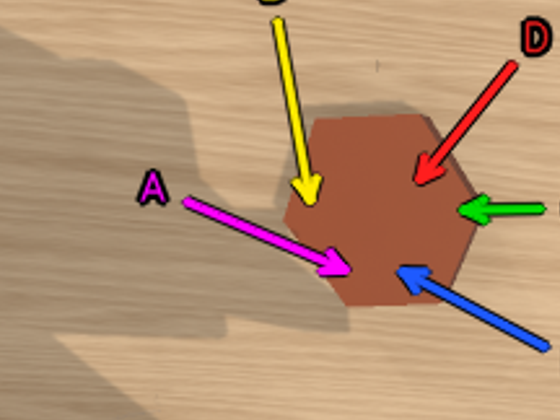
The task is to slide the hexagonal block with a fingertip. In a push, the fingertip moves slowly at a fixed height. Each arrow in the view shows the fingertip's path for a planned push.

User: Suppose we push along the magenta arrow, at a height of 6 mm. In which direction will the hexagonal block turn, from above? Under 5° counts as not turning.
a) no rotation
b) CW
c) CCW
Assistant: c

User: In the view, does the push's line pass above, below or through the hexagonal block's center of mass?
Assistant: Below it

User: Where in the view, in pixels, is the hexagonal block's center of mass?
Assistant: [387, 214]

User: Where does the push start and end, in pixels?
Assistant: From [187, 202] to [344, 269]
